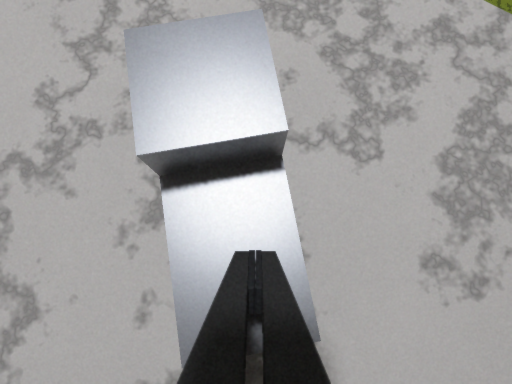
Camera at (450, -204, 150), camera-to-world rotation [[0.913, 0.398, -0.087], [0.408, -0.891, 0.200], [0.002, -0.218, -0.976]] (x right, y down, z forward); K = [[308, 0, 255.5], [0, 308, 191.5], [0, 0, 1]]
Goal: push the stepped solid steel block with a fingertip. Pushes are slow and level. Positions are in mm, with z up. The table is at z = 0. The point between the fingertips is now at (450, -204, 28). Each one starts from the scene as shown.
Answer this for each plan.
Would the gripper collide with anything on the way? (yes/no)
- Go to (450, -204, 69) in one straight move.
no
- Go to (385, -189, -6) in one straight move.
yes
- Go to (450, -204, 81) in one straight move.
no
